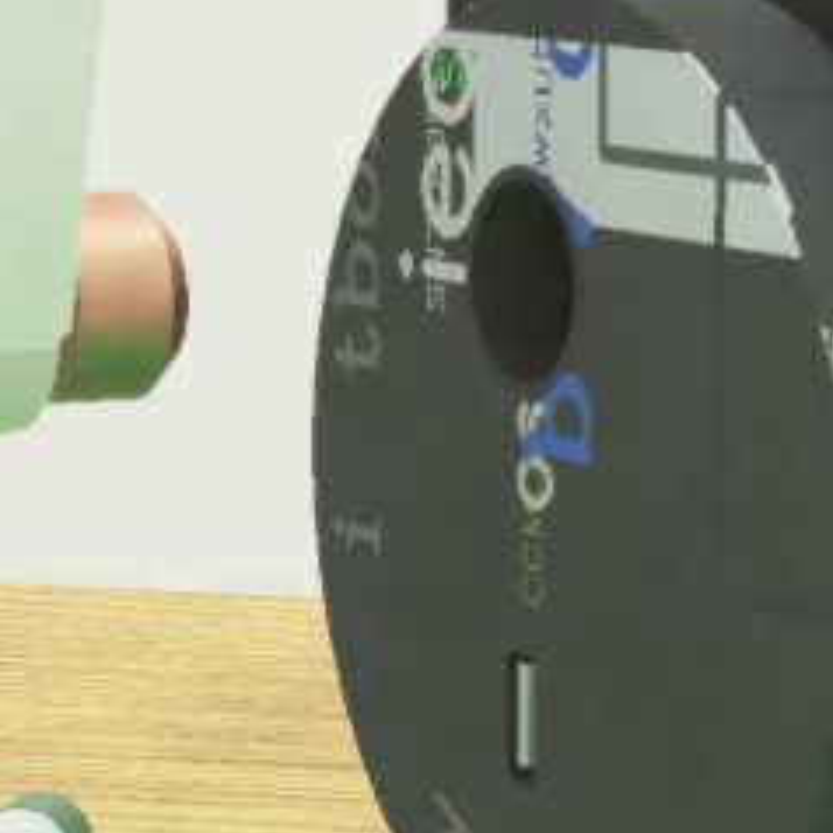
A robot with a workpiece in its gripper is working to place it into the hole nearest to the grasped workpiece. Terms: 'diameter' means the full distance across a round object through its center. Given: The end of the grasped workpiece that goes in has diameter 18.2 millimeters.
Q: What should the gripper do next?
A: It's lined up and straight, so push it straight in.

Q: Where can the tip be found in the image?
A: (156, 294)

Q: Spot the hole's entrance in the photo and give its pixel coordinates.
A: (522, 281)

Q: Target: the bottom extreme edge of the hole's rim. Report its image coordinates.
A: (527, 383)

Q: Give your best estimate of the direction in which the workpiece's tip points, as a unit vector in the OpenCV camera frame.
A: [0.81, -0.10, 0.58]

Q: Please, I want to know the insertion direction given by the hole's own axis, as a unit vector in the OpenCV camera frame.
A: [0.80, -0.10, 0.59]

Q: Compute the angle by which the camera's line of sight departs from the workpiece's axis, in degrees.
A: 65

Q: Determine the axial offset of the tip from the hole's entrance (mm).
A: 37

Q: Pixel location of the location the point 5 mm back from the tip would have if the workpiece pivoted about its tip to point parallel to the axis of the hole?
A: (103, 296)

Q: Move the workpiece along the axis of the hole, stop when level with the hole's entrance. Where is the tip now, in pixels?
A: (522, 280)

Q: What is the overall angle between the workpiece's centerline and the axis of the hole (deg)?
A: 0
